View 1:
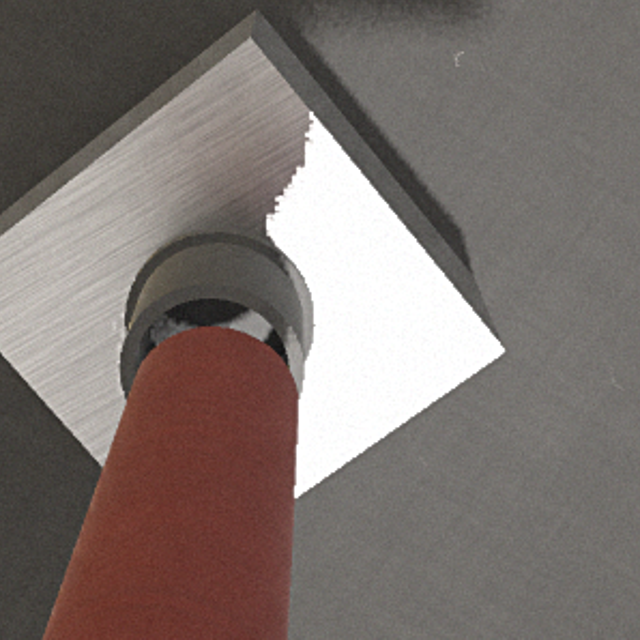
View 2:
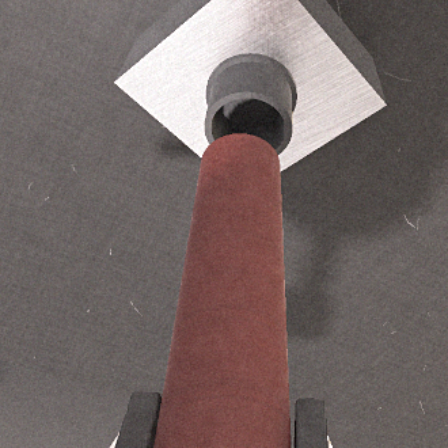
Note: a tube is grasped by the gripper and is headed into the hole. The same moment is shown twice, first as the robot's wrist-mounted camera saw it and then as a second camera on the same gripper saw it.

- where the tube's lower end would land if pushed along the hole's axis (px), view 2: (243, 135)
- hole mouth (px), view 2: (248, 129)
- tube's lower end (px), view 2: (240, 166)
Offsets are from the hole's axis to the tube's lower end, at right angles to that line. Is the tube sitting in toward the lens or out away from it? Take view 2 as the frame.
out
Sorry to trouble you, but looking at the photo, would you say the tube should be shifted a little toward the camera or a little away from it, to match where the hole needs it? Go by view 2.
toward
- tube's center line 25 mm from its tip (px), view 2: (237, 221)
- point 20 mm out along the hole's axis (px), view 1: (202, 429)
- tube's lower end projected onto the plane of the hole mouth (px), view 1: (221, 358)
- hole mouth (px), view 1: (211, 371)
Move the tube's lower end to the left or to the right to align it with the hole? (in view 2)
right
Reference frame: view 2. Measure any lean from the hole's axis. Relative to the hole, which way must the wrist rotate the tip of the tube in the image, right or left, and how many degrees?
Right, 2 degrees
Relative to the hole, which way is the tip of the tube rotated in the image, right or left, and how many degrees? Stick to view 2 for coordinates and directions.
Left, 2 degrees
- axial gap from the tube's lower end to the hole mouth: 17 mm
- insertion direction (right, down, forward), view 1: [0.06, -0.22, 0.97]
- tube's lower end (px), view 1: (215, 404)
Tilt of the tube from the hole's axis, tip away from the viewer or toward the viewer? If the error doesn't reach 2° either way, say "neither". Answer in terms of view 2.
neither
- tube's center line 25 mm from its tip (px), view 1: (197, 495)
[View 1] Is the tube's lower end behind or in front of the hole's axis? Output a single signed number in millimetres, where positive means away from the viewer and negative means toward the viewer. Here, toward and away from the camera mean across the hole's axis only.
-3
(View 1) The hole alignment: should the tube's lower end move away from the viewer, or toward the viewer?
away
